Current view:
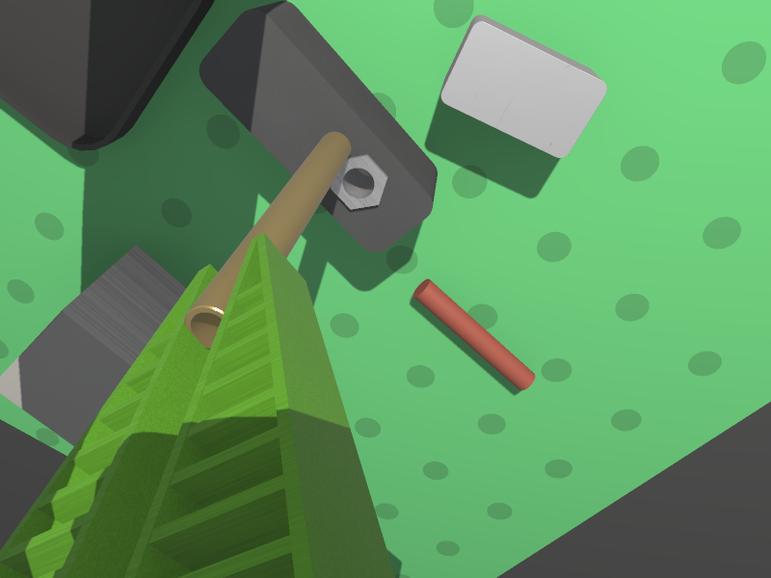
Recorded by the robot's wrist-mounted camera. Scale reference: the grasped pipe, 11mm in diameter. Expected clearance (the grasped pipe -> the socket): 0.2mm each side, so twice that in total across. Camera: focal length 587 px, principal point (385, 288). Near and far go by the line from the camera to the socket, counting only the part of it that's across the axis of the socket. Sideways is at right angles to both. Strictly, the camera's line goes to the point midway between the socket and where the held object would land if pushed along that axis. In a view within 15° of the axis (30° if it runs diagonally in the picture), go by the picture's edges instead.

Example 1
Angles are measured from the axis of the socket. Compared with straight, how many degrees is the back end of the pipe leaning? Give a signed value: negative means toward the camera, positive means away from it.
+4°
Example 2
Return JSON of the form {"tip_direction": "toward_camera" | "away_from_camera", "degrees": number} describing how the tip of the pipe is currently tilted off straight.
{"tip_direction": "toward_camera", "degrees": 4}
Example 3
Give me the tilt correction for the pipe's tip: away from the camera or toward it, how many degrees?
Away from the camera, 4°
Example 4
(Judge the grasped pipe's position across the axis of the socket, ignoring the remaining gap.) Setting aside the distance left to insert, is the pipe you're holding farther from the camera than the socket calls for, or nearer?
Nearer
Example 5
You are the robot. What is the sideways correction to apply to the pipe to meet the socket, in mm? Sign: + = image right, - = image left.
+13.2 mm
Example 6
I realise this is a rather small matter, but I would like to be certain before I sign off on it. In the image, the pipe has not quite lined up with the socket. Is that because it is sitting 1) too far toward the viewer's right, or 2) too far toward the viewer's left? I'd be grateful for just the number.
2
